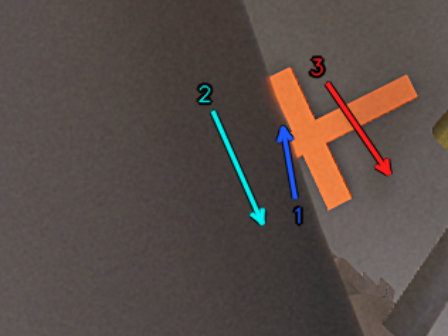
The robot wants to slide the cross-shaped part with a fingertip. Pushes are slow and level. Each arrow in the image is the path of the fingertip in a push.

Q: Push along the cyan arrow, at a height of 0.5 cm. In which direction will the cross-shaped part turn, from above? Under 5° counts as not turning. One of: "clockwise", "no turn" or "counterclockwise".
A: counterclockwise
